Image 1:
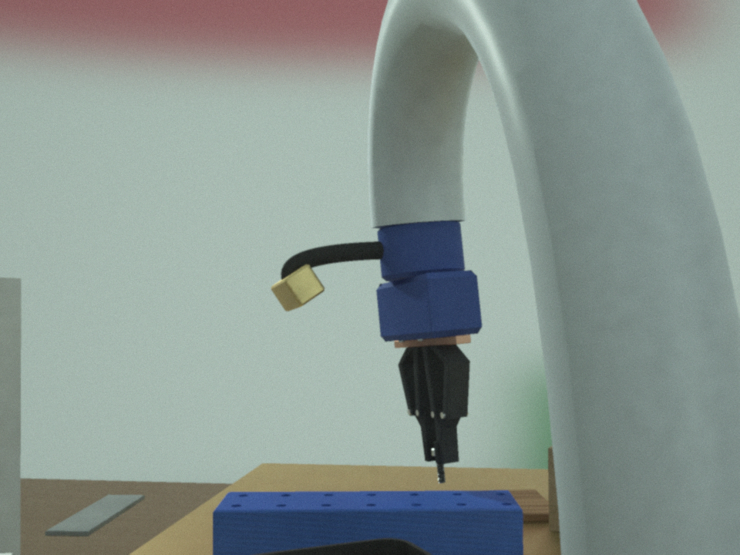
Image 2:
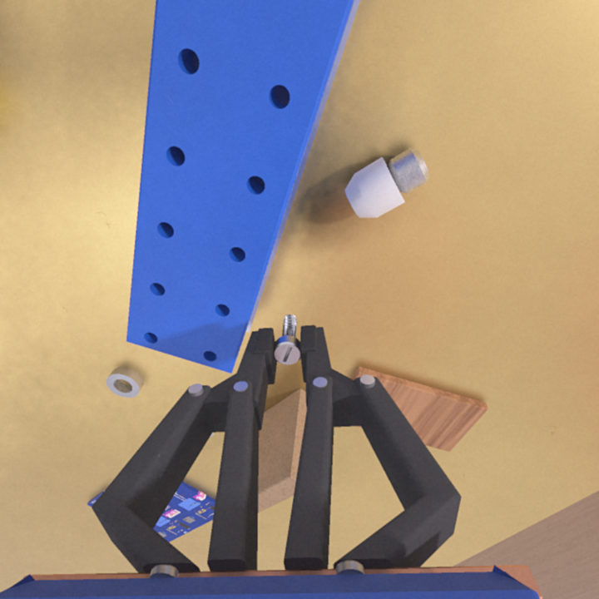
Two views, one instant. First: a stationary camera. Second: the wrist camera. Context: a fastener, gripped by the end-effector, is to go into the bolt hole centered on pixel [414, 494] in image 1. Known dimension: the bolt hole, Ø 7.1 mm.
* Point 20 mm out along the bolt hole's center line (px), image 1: [414, 466]
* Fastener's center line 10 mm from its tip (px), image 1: [440, 469]
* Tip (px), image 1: [442, 482]
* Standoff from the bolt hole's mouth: 1.8 mm
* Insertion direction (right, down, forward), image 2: [0.09, -0.54, 0.84]
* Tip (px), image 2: [290, 319]
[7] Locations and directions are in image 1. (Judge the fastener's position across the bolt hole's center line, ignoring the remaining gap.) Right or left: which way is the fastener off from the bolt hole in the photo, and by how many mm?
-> Right, 20.5 mm
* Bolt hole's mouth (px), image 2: [237, 254]
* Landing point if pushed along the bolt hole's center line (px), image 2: [290, 317]
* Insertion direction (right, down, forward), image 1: [0.01, 1.00, -0.03]
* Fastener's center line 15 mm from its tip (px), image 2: [288, 338]
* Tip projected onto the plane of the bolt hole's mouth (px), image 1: [442, 485]
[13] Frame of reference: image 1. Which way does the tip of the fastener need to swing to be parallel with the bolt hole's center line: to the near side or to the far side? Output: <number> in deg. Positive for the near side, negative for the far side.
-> -2.1
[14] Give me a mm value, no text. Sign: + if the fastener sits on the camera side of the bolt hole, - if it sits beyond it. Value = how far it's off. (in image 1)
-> -32.3
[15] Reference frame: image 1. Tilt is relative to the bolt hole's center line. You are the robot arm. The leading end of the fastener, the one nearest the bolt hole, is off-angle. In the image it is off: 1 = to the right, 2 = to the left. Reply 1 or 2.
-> 1
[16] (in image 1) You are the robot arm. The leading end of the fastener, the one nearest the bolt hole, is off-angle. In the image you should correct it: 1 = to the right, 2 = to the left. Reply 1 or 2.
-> 2
